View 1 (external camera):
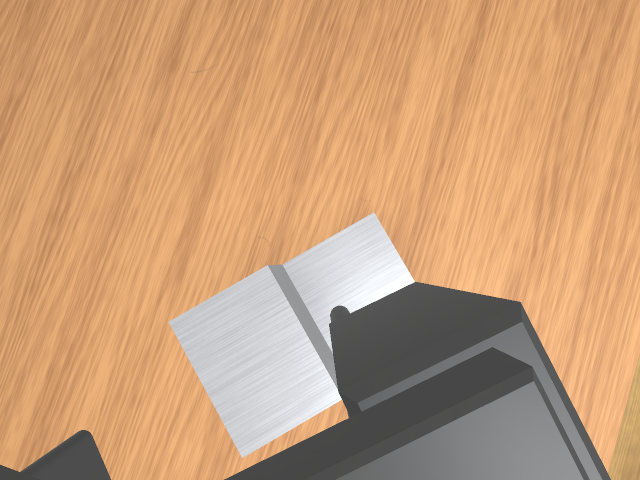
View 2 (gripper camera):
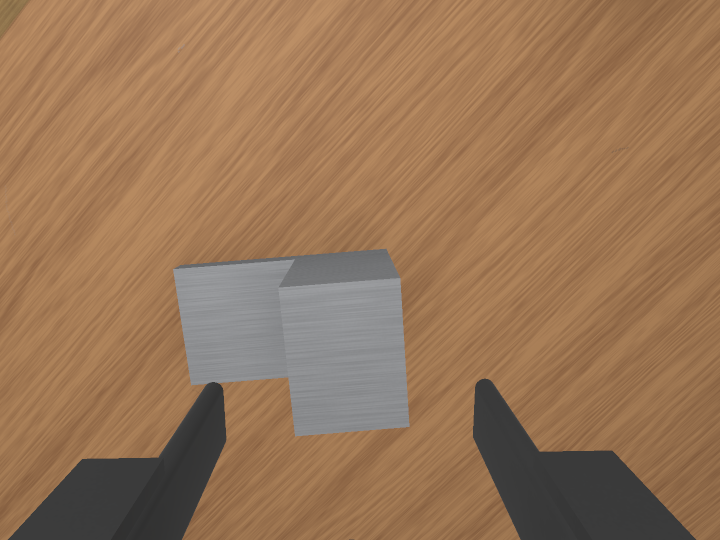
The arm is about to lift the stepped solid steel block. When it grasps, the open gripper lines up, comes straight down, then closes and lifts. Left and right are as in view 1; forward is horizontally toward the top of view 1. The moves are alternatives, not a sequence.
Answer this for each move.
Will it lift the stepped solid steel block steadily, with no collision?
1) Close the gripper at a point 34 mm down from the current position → No.
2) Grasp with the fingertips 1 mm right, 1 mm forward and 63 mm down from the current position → Yes.
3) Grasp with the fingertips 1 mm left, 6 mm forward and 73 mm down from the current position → Yes.
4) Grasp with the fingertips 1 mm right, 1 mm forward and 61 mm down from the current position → Yes.
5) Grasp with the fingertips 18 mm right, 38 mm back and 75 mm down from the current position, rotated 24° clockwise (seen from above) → No.
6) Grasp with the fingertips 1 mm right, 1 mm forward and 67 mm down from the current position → Yes.
